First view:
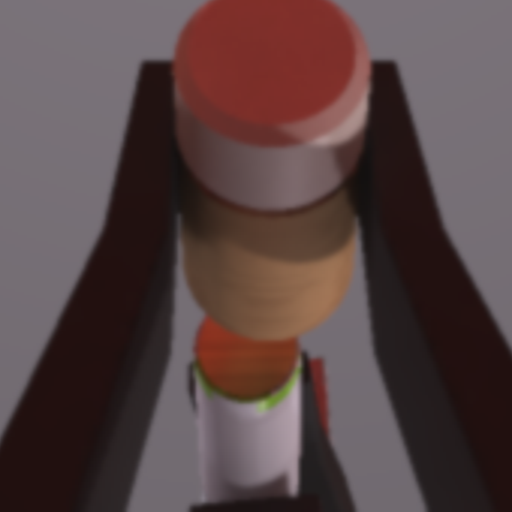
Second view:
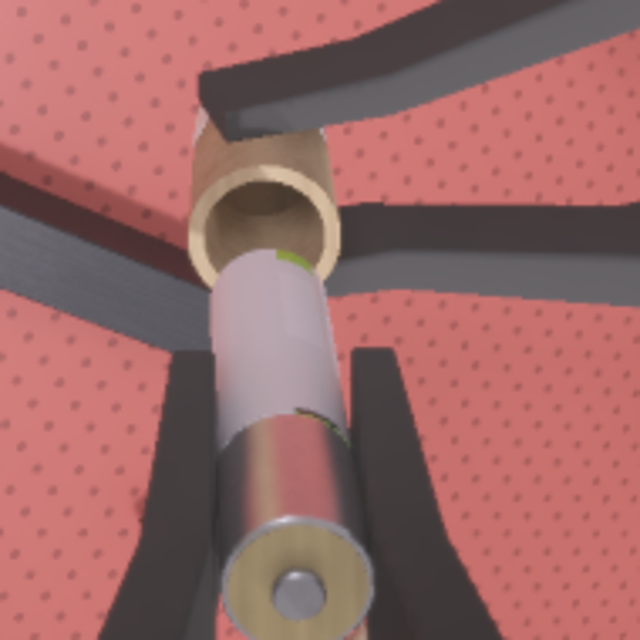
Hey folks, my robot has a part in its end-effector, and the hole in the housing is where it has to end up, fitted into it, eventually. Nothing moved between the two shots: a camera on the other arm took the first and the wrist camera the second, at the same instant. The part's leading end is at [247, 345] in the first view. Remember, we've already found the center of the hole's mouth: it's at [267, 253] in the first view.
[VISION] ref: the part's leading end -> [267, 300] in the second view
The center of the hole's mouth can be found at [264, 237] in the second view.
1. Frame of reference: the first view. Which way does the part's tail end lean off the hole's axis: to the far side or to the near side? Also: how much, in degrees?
1.8° to the near side
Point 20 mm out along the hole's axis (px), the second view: [267, 312]
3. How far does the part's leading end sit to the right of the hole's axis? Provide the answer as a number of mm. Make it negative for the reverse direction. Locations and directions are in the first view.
-3
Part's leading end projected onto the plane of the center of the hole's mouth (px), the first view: [247, 254]
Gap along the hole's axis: 22 mm
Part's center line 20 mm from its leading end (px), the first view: [248, 424]
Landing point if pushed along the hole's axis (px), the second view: [264, 220]
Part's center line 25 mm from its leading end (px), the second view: [280, 421]
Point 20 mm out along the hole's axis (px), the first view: [265, 338]
